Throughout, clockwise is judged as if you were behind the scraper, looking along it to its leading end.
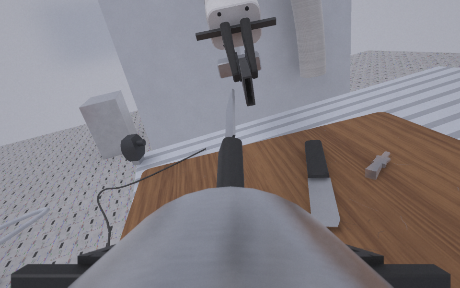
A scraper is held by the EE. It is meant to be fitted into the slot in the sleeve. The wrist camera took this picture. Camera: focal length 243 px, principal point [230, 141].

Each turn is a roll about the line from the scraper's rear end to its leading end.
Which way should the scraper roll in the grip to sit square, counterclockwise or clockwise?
Counterclockwise
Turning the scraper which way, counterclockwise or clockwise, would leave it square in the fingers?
Counterclockwise
